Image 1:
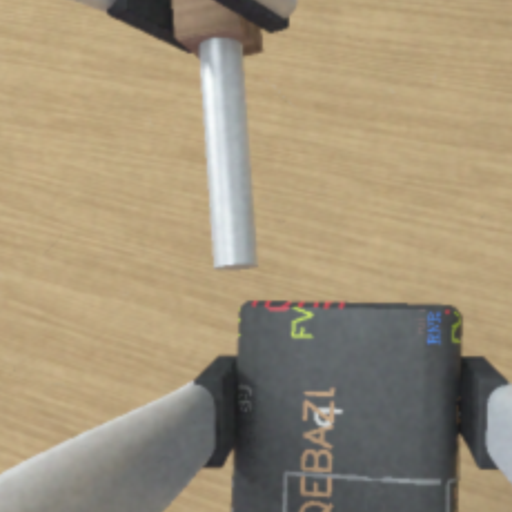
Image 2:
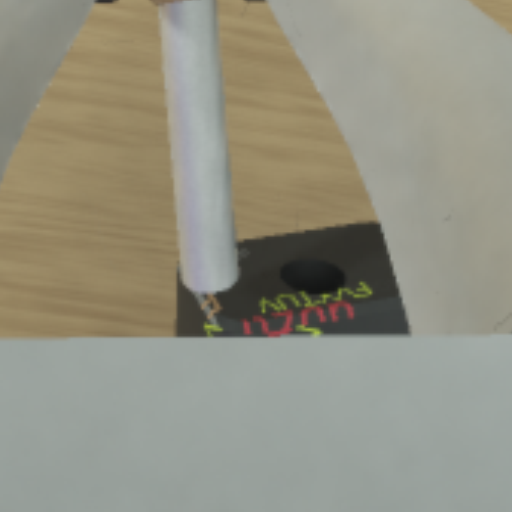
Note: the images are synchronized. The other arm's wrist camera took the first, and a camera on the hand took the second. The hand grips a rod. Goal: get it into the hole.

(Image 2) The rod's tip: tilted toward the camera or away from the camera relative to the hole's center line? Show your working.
Tip at [210, 275]
30 mm back along its center line: [195, 93]
If it were straight, that would be at [214, 89]
The difference has a component of 3.8 px toward the camera
At about 2.32 px/mm, that's 3.8 / 2.32 = 1.6 mm
Its rear end leans asin(1.6 / 30) = 3° that way, so its tip points away from the camera
Answer: away
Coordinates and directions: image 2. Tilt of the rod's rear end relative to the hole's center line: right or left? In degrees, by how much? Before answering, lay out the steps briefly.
Tip at [210, 275]
30 mm back along its center line: [195, 93]
If it were straight, that would be at [214, 89]
The difference has a component of 18.8 px left
At about 6.37 px/mm, that's 18.8 / 6.37 = 3.0 mm
Its rear end leans asin(3.0 / 30) = 6° that way, so its tip points right
Answer: left, 6°
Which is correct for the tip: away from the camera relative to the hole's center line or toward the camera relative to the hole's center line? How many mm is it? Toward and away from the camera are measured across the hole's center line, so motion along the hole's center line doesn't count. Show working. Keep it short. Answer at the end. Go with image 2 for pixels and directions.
Image 2: tip at [210, 275], hole at [312, 276]
Image 1: tip at [236, 267], hole at [343, 305]
Let g be the gap along the axis, d the offset away from image 2's camera, and s the offset to the right in image 2
s ≈ -16.9 mm
In image 2 it looks -1.3 mm out along the axis: 0.88 g + 0.48 d + 0.02 s = -1.3
In image 1 it looks 7.2 mm out along the axis: 1.0 g - 0.06 d + 0.04 s = 7.2
Solving: g = 7.0 mm, d = -14.8 mm
Answer: toward, 14.8 mm
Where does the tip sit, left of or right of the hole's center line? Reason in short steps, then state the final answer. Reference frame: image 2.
Tip at [210, 275], hole at [312, 276]
Gap along the axis ≈ 7.1 mm
Pushed straight in, it lands at [209, 318]
Its miss has a component of 102.5 px left
Scale that way ≈ 6.06 px/mm
Offset = 102.5 / 6.06 = 16.9 mm
Answer: left
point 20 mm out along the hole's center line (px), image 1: [346, 211]
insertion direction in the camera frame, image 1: [-0.03, 1.00, -0.06]
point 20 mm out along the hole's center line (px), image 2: [316, 162]
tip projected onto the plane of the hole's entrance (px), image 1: [234, 301]
